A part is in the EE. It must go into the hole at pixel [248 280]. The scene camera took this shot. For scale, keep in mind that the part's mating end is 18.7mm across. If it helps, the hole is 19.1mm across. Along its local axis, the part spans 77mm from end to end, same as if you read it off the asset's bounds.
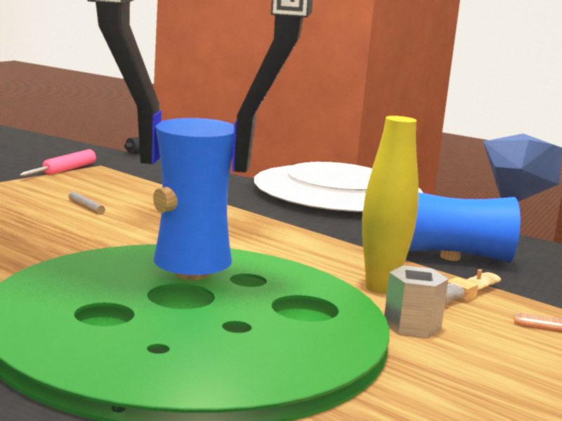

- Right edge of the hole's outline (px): (266, 281)
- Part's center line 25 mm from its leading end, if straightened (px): (195, 227)
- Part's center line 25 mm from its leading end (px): (193, 227)
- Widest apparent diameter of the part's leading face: 35 px
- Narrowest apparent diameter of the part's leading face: 13 px
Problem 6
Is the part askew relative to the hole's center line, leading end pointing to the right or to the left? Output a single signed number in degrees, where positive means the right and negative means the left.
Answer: 1
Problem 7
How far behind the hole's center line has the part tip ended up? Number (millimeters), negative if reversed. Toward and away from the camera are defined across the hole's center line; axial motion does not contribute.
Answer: 3.6
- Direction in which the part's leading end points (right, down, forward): [-0.06, 0.95, 0.30]
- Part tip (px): (192, 273)
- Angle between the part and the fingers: 0°
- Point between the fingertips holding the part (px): (195, 164)
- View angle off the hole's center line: 69°
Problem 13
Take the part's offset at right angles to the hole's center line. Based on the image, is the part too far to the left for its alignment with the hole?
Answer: Yes
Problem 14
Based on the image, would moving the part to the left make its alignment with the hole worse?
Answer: Yes
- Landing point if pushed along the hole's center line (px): (192, 274)
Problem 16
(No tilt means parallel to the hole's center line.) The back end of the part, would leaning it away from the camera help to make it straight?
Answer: Yes
